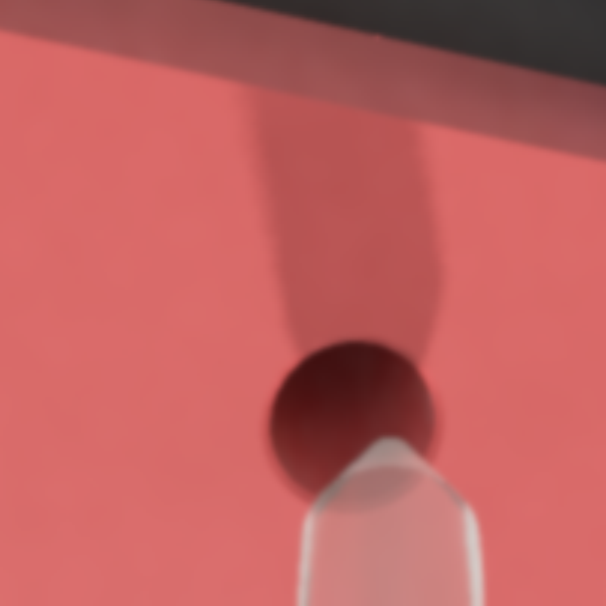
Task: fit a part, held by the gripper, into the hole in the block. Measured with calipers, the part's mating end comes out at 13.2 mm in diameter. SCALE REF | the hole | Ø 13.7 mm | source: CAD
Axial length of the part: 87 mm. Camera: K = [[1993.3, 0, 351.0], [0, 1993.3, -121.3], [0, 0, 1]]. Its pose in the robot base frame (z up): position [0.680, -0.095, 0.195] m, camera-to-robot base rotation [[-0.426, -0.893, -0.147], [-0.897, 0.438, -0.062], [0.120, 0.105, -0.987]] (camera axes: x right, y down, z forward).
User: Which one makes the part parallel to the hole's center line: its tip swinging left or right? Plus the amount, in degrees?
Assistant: left, 10°
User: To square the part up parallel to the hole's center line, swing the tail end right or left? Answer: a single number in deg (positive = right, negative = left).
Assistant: 10
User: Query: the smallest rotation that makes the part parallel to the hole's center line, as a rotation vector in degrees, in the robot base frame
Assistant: [11, 5, 0]
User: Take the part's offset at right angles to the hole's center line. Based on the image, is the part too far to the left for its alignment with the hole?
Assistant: No
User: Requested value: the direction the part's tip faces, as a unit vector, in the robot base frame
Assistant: [0.09, -0.19, -0.98]
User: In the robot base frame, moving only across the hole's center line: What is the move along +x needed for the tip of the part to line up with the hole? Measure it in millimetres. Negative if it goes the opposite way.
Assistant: 2.9
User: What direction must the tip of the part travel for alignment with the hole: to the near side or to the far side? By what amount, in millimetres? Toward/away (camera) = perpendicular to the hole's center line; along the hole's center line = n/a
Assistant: near side, 2.7 mm
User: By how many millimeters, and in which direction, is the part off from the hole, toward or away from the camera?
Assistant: 2.7 mm away from the camera
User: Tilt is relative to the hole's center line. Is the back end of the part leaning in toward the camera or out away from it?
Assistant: away
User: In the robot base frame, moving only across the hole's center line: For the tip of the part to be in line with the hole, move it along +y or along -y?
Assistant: +y
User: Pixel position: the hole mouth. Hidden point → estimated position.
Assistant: [353, 424]
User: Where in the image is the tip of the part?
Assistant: [390, 456]
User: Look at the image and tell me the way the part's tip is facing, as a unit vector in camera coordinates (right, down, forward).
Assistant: [0.02, -0.27, 0.96]
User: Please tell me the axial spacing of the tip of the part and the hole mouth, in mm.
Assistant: 2.1 mm
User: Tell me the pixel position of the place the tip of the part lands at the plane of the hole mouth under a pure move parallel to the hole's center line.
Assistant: [386, 446]
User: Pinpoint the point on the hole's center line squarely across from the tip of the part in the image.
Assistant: [356, 434]
